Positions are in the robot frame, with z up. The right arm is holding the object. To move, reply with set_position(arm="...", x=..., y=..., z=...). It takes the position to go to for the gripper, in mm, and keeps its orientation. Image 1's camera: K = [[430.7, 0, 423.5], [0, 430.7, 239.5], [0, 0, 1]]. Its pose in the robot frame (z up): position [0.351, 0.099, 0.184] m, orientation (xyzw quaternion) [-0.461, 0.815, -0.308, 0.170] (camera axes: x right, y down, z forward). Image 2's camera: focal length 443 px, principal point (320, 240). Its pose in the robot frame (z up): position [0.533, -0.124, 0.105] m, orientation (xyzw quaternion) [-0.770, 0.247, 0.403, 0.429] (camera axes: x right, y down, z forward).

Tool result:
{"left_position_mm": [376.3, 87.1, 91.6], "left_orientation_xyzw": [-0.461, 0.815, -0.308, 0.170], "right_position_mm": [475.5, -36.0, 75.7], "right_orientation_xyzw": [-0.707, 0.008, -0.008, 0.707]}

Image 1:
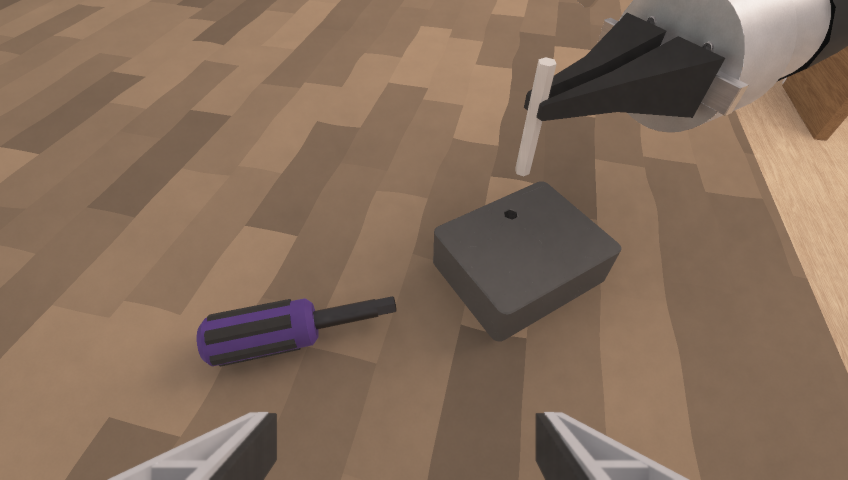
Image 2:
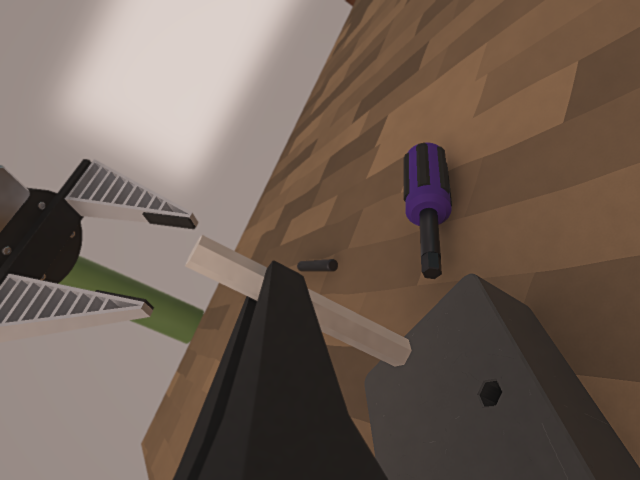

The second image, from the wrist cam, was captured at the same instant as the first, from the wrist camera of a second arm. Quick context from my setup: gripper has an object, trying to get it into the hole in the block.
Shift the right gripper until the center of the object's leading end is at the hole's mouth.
set_position(arm="right", x=476.1, y=-35.4, z=43.4)
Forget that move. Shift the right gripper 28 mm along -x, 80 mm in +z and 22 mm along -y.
set_position(arm="right", x=447.5, y=-58.0, z=155.7)
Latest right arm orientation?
[-0.707, 0.008, -0.008, 0.707]
